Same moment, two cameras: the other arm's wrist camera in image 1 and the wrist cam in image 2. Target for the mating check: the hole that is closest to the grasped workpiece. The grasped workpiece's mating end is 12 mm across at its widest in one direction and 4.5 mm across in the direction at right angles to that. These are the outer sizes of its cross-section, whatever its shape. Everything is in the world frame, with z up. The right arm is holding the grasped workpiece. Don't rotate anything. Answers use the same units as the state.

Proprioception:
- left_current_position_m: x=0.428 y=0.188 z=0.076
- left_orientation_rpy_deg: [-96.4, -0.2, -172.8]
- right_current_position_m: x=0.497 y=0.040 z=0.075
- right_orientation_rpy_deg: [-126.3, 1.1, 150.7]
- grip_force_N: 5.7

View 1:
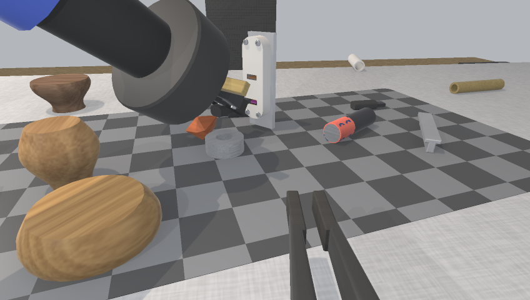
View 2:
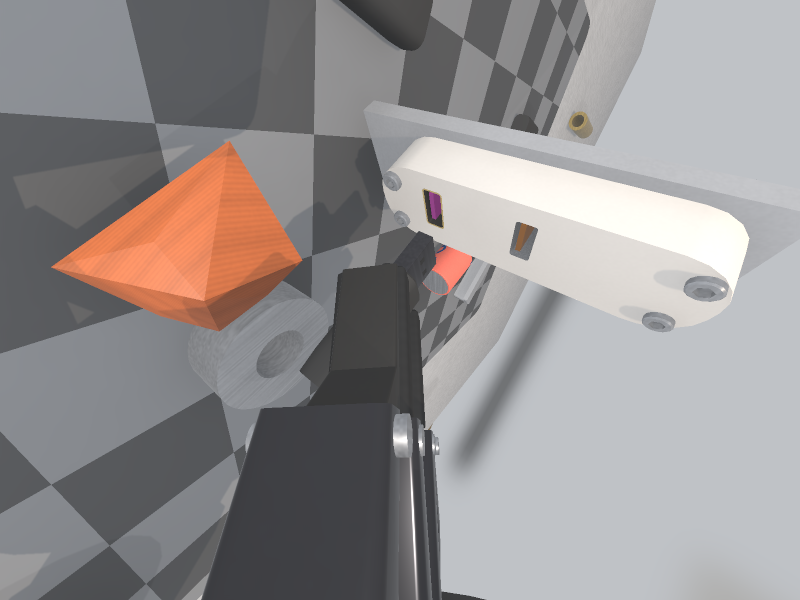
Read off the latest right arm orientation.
[-126.3, 1.1, 150.7]
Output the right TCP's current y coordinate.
0.040 m
